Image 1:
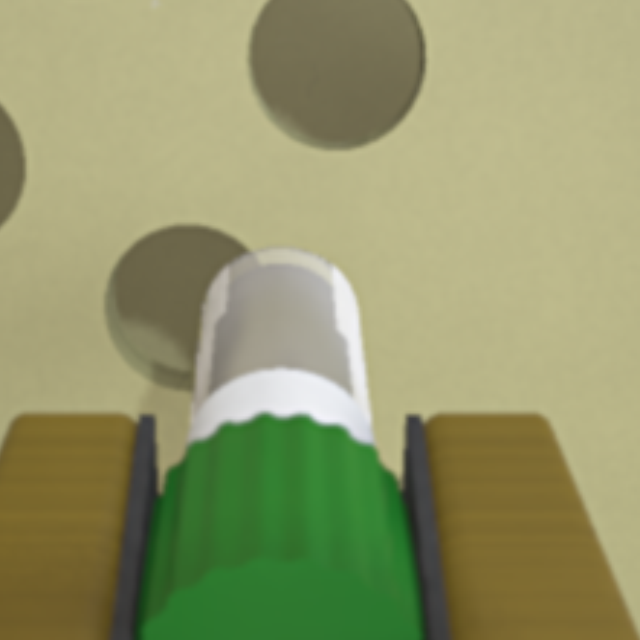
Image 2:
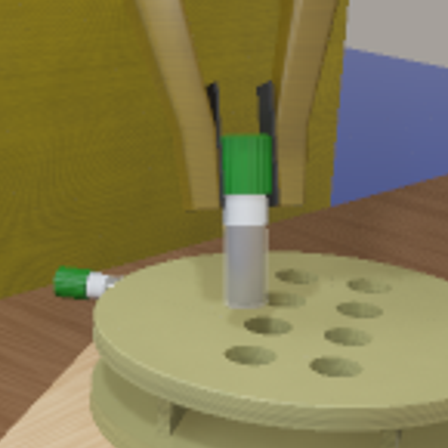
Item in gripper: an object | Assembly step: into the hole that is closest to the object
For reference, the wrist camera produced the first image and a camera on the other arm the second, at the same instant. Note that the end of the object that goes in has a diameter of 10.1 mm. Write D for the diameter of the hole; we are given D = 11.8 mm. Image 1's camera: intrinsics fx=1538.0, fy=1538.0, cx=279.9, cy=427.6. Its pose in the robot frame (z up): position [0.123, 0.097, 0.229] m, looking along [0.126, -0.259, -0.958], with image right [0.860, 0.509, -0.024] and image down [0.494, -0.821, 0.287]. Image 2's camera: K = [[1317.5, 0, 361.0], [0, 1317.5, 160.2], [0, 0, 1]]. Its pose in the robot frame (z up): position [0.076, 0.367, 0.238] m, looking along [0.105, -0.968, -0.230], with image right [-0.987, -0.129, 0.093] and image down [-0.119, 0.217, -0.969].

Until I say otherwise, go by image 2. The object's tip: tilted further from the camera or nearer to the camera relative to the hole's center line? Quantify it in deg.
Nearer, 9 degrees
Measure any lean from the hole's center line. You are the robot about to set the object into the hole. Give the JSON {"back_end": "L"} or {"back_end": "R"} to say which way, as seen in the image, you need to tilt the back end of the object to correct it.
{"back_end": "R"}
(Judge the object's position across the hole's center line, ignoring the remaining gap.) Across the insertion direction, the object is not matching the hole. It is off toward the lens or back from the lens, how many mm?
Toward the lens, 3.1 mm.
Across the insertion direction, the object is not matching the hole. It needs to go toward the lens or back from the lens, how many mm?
Back from the lens, 3.1 mm.
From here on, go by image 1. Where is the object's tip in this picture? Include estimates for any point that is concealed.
(280, 315)
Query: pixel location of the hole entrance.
(189, 309)
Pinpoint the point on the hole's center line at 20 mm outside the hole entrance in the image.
(160, 384)
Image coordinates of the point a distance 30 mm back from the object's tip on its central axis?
(280, 558)
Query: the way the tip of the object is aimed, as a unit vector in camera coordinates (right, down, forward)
[0.00, -0.45, 0.89]
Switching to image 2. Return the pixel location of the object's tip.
(245, 305)
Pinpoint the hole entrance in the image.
(267, 325)
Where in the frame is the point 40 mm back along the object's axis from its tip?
(244, 136)
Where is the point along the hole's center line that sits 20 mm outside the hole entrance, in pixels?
(274, 246)
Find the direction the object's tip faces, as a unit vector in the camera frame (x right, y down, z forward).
[0.00, 1.00, 0.08]
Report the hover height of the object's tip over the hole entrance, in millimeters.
5.8 mm
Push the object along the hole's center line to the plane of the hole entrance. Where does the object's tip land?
(243, 328)
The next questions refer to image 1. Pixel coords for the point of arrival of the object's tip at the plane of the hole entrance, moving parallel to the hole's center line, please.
(282, 296)
